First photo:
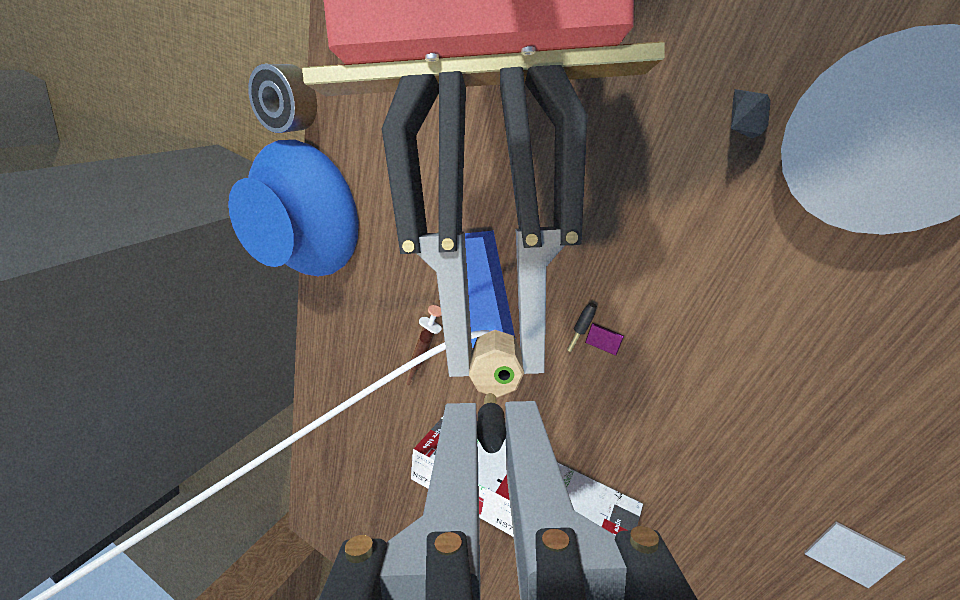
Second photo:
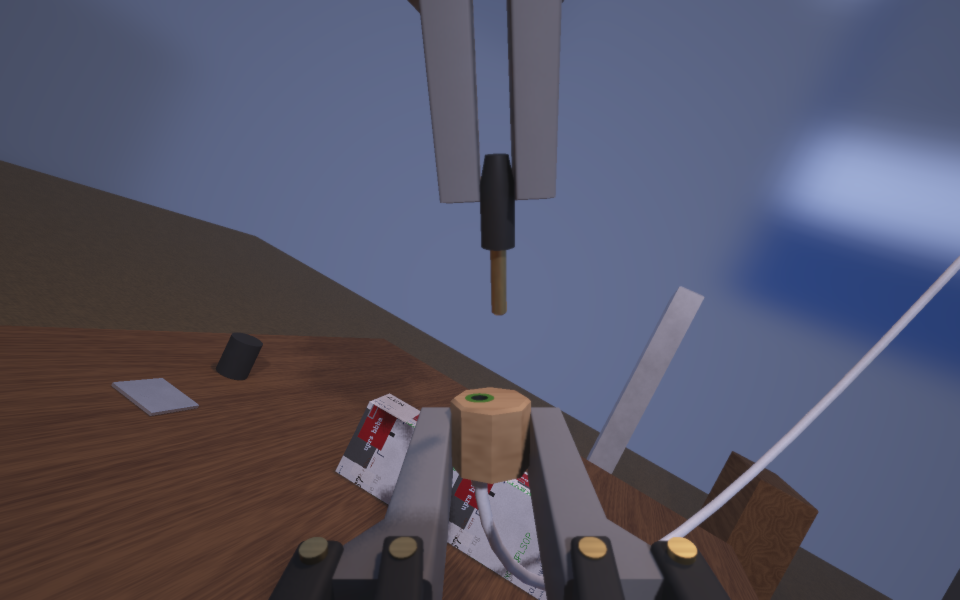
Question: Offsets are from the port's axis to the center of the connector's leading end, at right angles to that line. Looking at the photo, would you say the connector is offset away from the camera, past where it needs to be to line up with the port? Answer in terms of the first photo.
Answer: No
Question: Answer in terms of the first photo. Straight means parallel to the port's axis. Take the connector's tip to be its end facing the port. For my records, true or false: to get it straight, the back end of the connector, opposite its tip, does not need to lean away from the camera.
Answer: False
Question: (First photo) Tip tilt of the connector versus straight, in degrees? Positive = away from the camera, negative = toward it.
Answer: +16°
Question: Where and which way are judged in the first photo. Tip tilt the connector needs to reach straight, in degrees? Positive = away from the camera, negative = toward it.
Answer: -16°
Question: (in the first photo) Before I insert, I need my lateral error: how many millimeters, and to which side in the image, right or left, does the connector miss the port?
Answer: 5.2 mm, left
